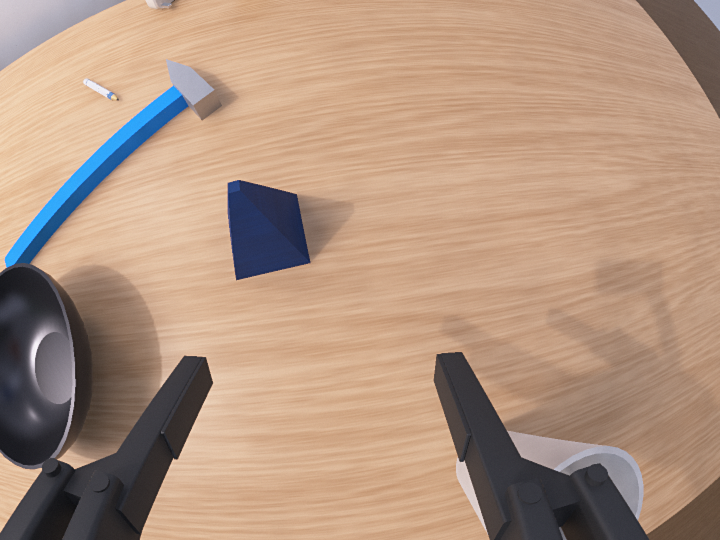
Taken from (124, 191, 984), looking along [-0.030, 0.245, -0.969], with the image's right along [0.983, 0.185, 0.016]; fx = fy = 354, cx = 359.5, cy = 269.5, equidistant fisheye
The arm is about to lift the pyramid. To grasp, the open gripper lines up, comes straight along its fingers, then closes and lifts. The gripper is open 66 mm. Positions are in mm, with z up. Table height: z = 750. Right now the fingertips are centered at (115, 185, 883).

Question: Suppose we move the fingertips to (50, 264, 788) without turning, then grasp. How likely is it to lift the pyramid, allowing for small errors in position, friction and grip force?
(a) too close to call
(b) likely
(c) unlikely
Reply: b
